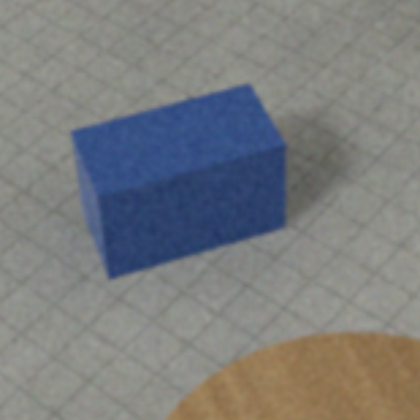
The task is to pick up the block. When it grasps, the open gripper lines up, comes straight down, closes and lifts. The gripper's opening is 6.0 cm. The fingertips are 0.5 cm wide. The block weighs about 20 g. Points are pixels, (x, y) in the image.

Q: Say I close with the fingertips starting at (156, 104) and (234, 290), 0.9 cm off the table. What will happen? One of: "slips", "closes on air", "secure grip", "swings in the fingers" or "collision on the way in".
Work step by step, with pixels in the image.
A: Way in: clear.
The fingers overlap it by 1.7 cm from their tips.
Width at the pads: 2.1 cm
Once gripped, the pads press on it head-on.
Weight: about 20 g
Center of mass: (180, 180), 0.3 cm horizontally from the middle of where it's gripped
The pads can hold that.
Answer: secure grip
